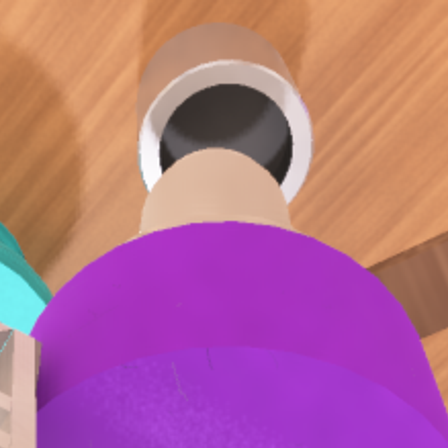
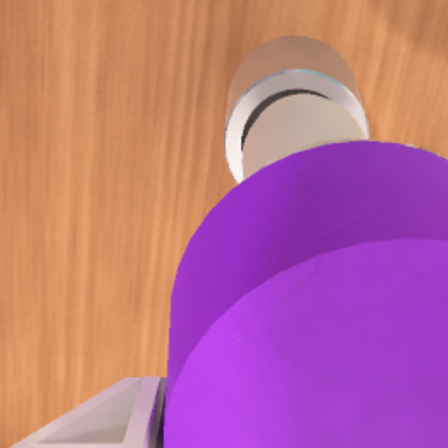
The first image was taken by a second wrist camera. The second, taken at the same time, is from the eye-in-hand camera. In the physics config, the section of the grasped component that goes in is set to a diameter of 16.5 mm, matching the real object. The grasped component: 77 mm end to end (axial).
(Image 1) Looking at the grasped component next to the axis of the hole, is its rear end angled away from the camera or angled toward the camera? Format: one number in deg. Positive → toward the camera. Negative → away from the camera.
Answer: 2
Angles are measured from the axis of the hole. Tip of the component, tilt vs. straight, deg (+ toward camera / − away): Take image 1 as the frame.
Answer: -2°
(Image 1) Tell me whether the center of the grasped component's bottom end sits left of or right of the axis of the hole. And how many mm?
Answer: 3.1 mm left
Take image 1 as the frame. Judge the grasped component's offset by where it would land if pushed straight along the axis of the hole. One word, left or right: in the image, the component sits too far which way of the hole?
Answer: left
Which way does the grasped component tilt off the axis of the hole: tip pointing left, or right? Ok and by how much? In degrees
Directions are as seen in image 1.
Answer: 3° right
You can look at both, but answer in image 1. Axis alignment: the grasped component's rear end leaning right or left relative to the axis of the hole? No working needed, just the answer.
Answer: Left
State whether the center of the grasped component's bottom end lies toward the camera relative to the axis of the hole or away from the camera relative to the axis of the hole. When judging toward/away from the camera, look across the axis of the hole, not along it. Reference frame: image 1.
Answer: Away
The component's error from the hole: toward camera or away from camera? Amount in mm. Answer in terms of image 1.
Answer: Away from camera, 2.8 mm.
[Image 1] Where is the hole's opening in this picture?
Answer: (225,152)
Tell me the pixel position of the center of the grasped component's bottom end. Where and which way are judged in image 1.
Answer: (214,208)
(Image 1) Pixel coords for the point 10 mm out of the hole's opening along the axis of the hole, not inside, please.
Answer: (231,176)
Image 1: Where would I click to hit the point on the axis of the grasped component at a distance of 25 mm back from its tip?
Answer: (215,285)
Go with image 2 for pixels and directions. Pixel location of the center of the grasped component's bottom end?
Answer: (300,146)
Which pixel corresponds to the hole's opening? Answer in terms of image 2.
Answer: (296,145)
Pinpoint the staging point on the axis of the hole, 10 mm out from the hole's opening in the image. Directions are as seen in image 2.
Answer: (298,167)
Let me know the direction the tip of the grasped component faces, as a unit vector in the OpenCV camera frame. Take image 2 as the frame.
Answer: [-0.07, -0.56, 0.83]
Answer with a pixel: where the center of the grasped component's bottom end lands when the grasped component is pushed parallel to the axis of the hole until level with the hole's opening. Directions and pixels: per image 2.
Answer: (298,121)
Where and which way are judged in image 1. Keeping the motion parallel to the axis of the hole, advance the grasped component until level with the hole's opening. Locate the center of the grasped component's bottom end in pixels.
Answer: (208,176)
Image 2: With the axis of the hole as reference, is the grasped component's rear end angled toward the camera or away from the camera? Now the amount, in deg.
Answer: 1° toward
